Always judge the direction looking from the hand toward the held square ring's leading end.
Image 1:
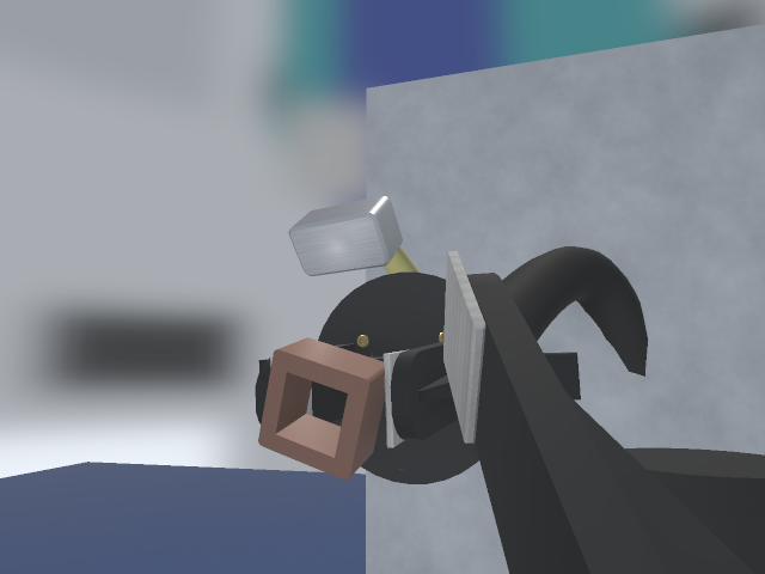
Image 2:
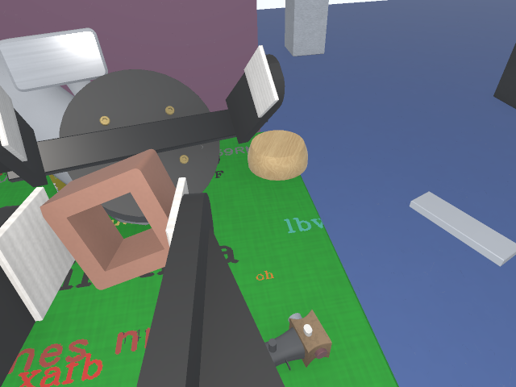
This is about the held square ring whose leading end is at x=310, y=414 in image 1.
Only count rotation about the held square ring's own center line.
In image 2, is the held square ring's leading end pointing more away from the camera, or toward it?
Away
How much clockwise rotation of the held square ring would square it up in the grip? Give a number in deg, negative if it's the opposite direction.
19
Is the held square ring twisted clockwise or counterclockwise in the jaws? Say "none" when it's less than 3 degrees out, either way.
Counterclockwise
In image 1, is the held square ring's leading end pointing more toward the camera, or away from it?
Toward
